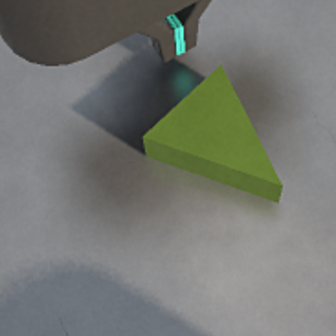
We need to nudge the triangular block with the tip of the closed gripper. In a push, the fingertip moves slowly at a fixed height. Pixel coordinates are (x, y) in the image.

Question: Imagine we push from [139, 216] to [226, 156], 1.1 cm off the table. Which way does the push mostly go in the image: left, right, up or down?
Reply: right

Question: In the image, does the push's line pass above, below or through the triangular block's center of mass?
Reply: Below it

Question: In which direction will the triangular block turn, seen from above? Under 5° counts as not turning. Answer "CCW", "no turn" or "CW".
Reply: CCW
